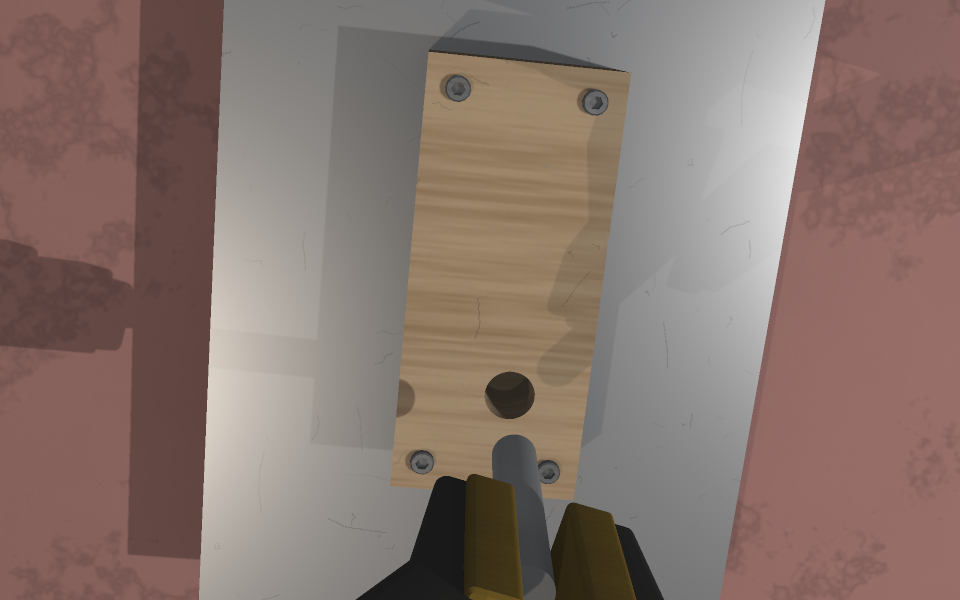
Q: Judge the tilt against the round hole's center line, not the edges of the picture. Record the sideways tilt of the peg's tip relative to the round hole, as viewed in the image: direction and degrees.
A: Right, 2°
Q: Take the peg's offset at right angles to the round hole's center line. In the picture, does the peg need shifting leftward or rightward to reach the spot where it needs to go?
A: It needs shifting rightward.
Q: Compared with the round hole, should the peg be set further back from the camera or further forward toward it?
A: Further forward
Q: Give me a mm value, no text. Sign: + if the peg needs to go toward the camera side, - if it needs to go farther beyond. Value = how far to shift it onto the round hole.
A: 2.3
